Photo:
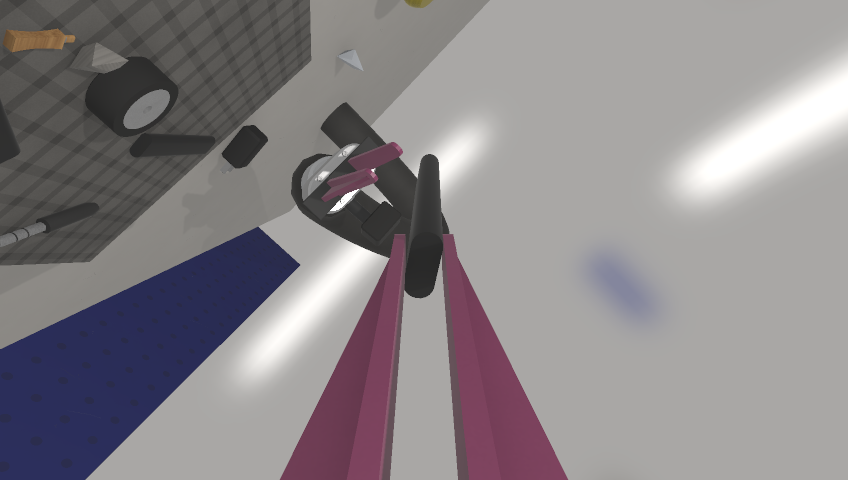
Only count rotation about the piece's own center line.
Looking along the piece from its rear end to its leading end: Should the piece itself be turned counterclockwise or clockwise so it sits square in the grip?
counterclockwise
